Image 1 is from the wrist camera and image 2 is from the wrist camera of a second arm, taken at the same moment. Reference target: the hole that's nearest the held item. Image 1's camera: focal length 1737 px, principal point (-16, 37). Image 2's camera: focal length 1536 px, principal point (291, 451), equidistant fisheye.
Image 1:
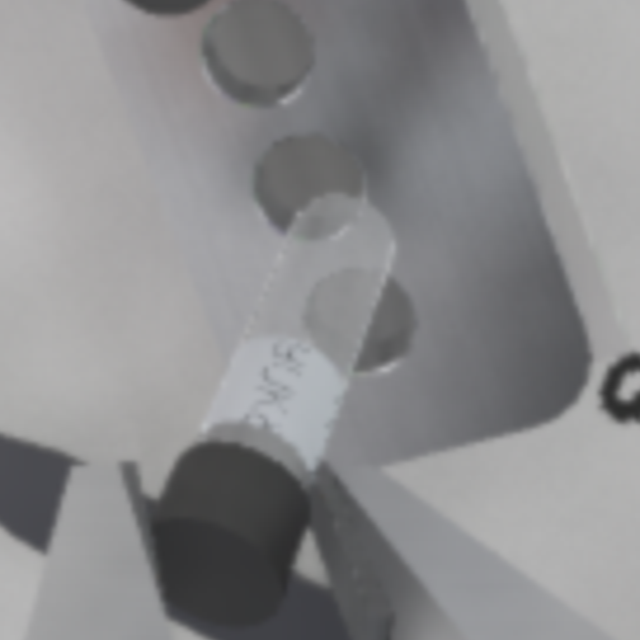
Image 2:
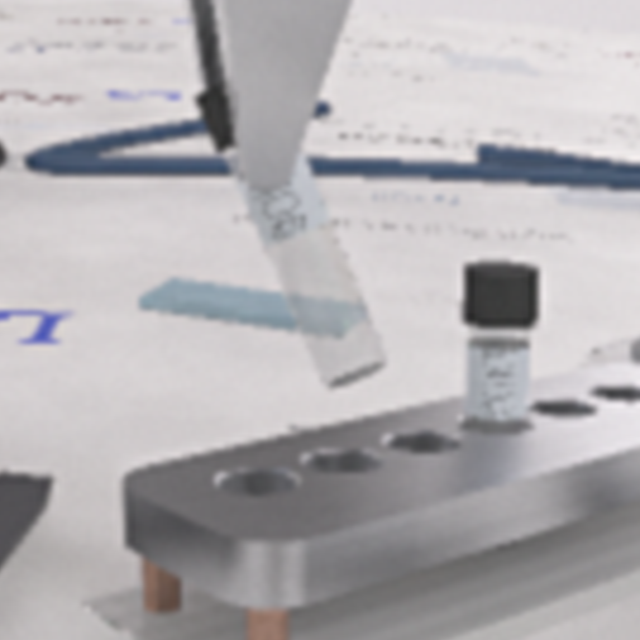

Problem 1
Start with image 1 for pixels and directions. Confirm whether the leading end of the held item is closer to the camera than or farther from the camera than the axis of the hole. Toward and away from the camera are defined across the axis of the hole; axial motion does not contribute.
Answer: Closer

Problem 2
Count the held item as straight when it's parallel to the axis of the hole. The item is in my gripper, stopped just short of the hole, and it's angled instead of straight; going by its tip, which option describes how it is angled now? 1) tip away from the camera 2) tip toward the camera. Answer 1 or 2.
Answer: 2

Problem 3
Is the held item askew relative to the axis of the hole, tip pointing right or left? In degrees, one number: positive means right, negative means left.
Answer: +6

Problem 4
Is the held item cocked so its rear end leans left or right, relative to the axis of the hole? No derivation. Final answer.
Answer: Left
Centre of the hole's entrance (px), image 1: (308, 188)
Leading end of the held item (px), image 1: (346, 231)
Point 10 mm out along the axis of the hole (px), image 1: (299, 220)
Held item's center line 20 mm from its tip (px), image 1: (284, 385)
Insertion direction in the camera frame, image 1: [0.26, -0.20, 0.95]
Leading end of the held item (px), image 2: (356, 375)
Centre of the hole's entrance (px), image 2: (344, 460)
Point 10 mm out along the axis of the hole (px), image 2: (345, 385)
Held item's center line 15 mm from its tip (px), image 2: (310, 264)
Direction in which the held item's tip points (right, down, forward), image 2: [0.38, 0.90, 0.21]
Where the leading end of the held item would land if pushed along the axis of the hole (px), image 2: (354, 470)
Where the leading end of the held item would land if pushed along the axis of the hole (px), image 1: (354, 191)

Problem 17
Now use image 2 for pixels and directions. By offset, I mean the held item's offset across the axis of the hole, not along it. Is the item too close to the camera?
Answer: Yes.

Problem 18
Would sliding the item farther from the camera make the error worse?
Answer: No
